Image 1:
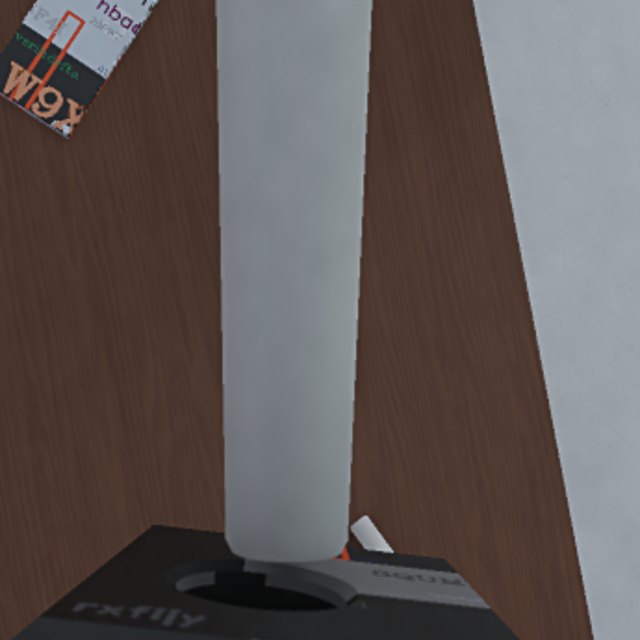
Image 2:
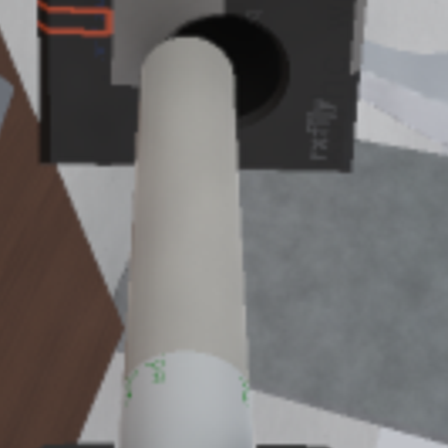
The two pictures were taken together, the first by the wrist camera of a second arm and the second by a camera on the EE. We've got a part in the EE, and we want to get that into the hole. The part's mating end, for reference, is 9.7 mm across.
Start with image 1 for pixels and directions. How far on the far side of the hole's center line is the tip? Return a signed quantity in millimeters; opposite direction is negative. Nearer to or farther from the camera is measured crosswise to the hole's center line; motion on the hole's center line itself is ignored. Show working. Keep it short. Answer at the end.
Image 1: tip at (286, 550), hole at (262, 582)
Image 2: tip at (186, 70), hole at (221, 73)
Let g be the gap along the axis, d the offset away from image 1's camera, and s the offset to the right in image 1
s ≈ 1.6 mm
In image 1 it looks 2.7 mm out along the axis: 0.97 g + 0.24 d = 2.7
In image 2 it looks -3.7 mm across the axis (right is positive): -1.0 d + 0.07 s = -3.7
Solving: g = 1.8 mm, d = 3.8 mm
=> 3.8

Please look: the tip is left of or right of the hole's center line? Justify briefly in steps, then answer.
Tip at (286, 550), hole at (262, 582)
Gap along the axis ≈ 1.9 mm
Pushed straight in, it lands at (284, 573)
Its miss has a component of 20.2 px right
Scale that way ≈ 12.69 px/mm
Offset = 20.2 / 12.69 = 1.6 mm
=> right

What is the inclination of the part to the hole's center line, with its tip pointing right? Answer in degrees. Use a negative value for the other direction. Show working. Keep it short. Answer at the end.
Tip at (286, 550)
30 mm back along its center line: (292, 92)
If it were straight, that would be at (337, 95)
The difference has a component of 44.7 px left
At about 15.39 px/mm, that's 44.7 / 15.39 = 2.9 mm
Its back end leans asin(2.9 / 30) = 6° that way, so its tip points right
=> 6

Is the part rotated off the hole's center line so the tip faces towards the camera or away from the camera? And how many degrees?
0 deg

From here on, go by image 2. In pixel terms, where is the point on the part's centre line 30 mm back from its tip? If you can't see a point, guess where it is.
(186, 324)

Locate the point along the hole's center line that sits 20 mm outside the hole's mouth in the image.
(228, 207)

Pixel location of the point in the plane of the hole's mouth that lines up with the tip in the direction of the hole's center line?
(186, 59)

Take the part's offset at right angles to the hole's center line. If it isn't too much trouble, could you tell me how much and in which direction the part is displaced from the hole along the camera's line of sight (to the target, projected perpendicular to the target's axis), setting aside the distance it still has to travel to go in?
1.8 mm toward the camera

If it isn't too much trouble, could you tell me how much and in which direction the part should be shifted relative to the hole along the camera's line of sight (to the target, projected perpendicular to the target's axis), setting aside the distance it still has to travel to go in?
1.8 mm away from the camera
